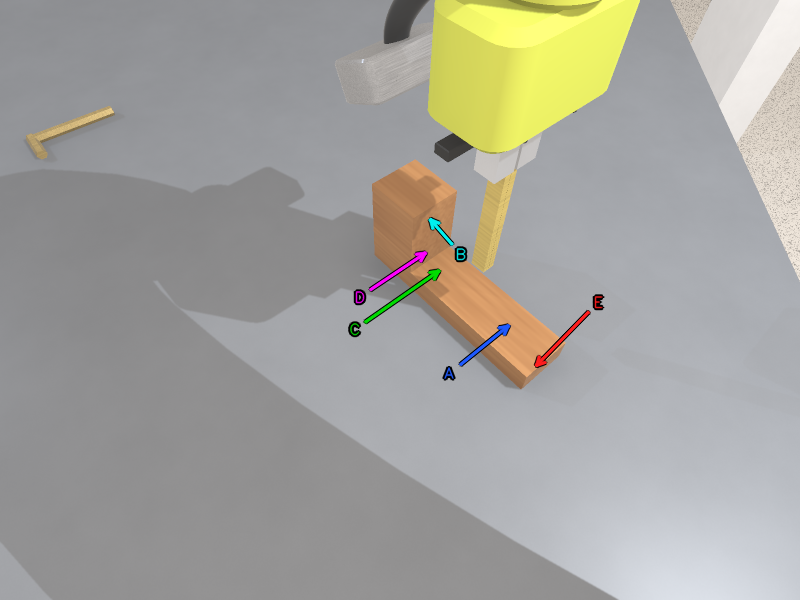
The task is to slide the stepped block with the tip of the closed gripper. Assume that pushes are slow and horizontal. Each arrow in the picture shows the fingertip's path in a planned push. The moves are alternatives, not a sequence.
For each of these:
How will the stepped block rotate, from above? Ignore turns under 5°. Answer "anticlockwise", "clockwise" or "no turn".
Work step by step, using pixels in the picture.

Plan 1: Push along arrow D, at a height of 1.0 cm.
Center of mass: (439, 259)
Path: (370, 289) to (425, 253)
Looking along the push, its line passes 2.0 cm left of the center of mass.
Pushing on the left turns it clockwise.
Answer: clockwise

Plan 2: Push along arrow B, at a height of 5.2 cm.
Center of mass: (439, 259)
Path: (451, 243) to (430, 219)
The line of the push goes through the center of mass.
That leaves almost no lever to turn it.
Answer: no turn
